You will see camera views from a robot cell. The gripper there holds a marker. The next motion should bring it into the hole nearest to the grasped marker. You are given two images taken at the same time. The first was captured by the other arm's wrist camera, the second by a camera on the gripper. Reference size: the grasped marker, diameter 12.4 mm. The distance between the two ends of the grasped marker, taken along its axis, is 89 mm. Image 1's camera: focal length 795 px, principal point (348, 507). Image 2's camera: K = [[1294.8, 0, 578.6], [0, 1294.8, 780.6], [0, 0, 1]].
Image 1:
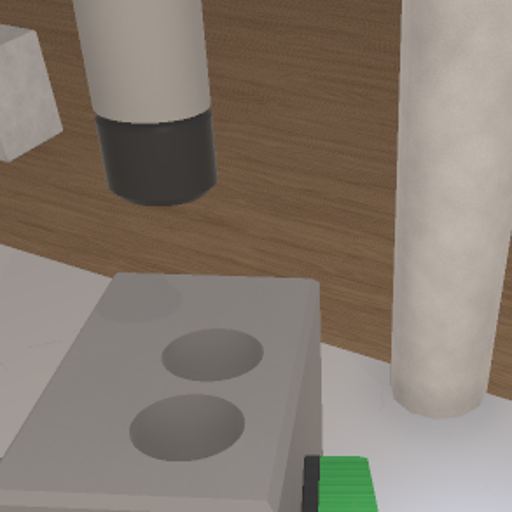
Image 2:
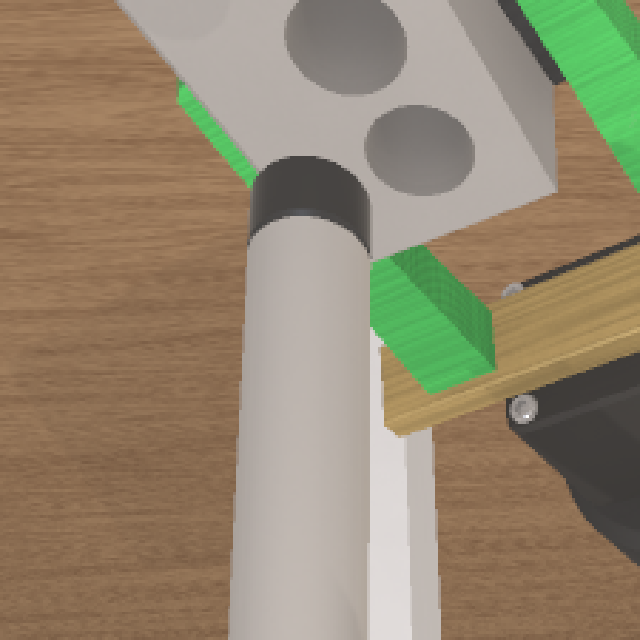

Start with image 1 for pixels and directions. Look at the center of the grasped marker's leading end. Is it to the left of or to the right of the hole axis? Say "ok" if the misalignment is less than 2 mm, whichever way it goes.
Left

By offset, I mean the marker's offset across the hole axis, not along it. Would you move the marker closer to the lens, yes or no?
Yes

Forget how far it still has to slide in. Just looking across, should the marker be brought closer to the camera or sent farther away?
closer
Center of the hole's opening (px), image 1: (212, 353)
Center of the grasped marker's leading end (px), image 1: (164, 188)
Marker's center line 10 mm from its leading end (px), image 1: (150, 93)
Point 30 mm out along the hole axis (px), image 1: (182, 108)
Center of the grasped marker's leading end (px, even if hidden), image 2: (311, 196)
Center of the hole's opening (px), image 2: (346, 43)
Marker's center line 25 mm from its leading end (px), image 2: (306, 390)
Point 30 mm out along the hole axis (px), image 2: (338, 251)
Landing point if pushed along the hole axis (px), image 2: (318, 52)
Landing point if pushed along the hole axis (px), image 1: (187, 351)
